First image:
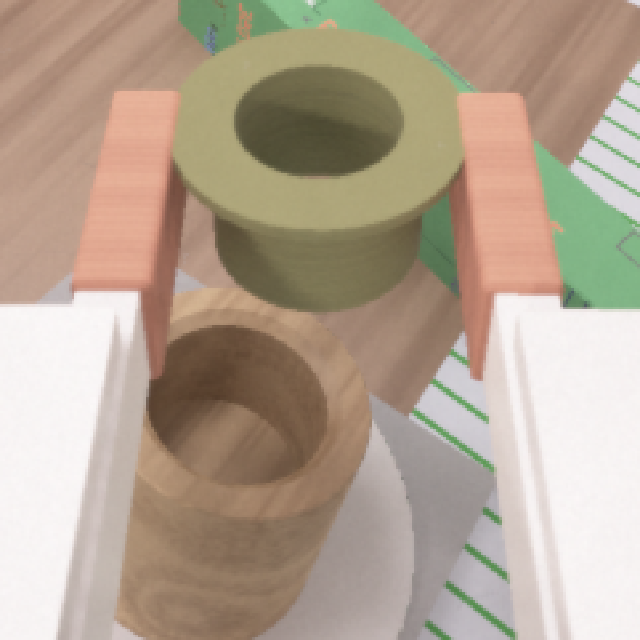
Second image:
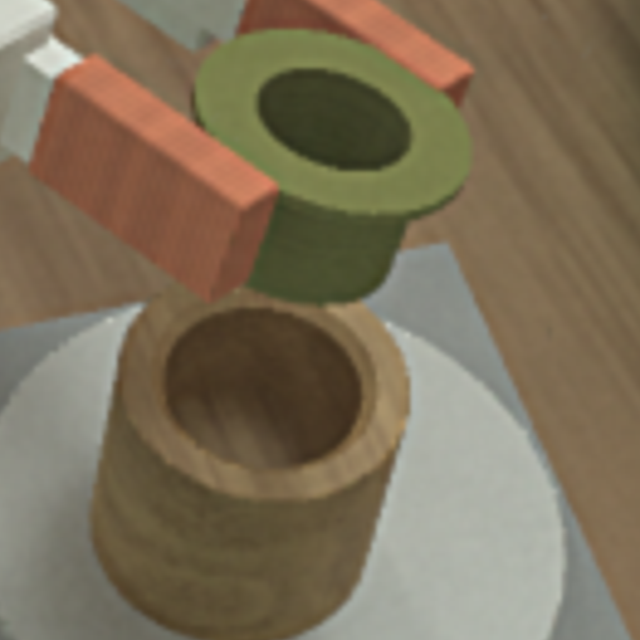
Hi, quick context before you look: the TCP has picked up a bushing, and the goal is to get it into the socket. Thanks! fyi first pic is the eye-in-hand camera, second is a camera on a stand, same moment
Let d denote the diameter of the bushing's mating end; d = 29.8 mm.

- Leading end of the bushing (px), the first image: (317, 230)
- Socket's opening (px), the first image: (240, 392)
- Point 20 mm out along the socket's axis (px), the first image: (268, 311)
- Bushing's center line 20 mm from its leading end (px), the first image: (318, 126)
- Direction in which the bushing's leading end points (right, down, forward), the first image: [-0.01, 0.79, 0.61]
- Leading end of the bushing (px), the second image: (291, 237)
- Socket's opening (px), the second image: (264, 379)
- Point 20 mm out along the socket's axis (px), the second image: (284, 297)
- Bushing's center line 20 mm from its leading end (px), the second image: (331, 127)
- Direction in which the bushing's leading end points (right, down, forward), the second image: [-0.22, 0.68, 0.70]
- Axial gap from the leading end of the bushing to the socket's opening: 37.6 mm
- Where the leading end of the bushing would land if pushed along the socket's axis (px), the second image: (254, 394)
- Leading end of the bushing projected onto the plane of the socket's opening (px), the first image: (260, 391)

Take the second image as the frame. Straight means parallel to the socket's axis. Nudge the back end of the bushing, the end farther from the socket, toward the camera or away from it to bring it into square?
Toward the camera

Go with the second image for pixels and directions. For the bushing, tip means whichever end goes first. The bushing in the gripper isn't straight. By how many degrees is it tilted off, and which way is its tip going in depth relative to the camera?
13°, tip toward the camera

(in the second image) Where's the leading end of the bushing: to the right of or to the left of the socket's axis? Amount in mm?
Left, 0.9 mm

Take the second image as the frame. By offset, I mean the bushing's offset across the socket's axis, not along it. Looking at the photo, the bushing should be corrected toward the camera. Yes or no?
No

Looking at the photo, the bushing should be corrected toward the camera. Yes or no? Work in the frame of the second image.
No
